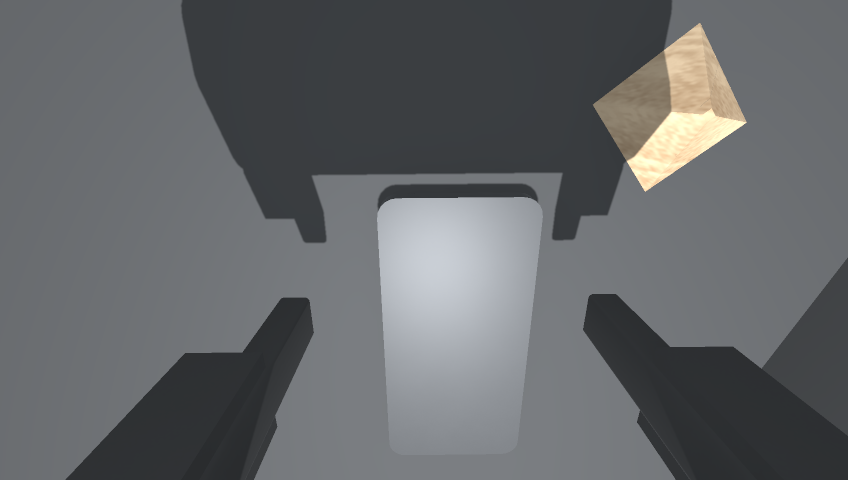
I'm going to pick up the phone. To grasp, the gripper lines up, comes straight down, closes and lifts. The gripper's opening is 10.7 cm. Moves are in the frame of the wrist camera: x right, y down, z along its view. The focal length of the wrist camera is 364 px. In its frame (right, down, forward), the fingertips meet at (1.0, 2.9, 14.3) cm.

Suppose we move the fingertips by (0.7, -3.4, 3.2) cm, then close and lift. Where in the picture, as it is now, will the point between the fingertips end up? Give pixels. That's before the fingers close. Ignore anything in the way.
(458, 229)

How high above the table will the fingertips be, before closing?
0.6 cm

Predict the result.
It's held firmly, and lifts cleanly.

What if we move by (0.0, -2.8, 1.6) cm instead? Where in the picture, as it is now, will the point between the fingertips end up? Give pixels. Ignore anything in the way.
(446, 241)

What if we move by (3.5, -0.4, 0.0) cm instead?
(536, 304)

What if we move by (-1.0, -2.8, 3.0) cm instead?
(424, 241)

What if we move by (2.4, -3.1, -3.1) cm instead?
(532, 234)
